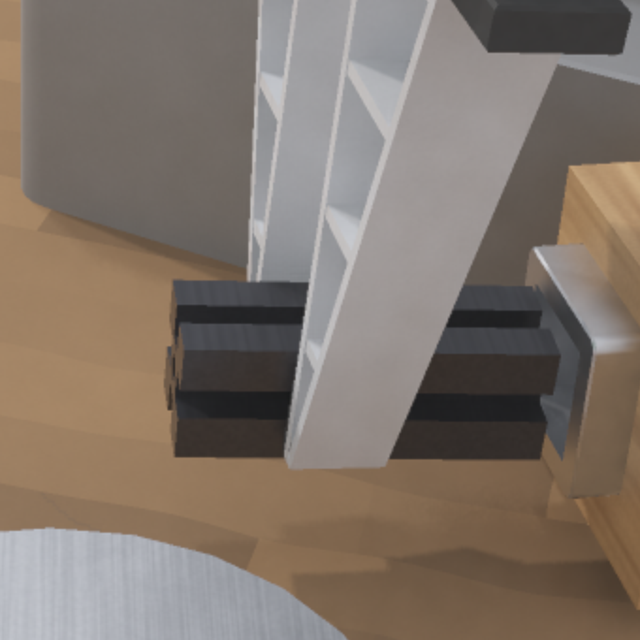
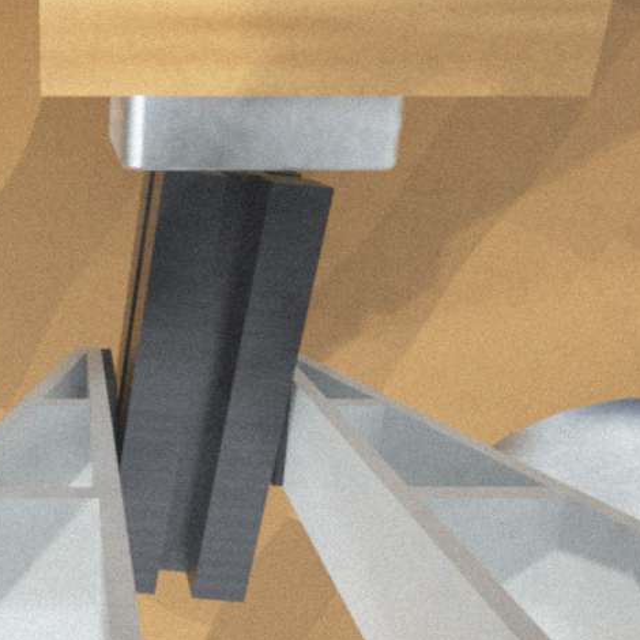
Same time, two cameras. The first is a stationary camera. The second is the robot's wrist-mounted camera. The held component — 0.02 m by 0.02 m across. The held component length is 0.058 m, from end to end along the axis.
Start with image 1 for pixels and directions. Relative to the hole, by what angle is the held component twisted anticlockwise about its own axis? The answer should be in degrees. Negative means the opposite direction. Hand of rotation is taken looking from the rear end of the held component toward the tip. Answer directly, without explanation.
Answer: 0
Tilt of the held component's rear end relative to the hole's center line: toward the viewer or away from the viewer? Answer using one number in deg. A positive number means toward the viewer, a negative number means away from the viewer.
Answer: -4
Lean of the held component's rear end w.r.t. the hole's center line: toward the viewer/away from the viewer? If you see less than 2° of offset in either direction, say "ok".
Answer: away
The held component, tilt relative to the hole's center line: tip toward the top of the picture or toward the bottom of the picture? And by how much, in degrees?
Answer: down, 5°
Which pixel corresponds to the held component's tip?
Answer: [536, 372]
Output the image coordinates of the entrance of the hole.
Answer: [549, 371]
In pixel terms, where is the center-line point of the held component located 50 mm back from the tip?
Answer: [225, 368]
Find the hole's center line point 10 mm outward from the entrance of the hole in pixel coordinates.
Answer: [489, 376]
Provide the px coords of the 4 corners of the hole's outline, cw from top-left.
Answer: [536, 283], [580, 353], [562, 461], [520, 388]
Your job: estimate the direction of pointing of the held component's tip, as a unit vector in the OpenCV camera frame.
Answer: [0.99, 0.02, 0.12]
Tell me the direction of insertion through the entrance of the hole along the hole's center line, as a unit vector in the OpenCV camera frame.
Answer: [0.98, -0.07, 0.19]
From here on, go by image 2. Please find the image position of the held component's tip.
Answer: [231, 168]
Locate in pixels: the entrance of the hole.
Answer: [233, 151]
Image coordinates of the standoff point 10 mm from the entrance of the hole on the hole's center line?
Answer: [227, 228]
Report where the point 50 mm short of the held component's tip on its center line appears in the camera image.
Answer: [172, 506]
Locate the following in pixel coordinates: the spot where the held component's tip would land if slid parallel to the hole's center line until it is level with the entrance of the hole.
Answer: [233, 151]
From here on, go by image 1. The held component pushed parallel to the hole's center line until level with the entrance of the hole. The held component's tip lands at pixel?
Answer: [549, 371]
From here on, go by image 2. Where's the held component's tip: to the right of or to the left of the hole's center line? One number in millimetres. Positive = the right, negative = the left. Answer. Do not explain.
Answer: -0.1
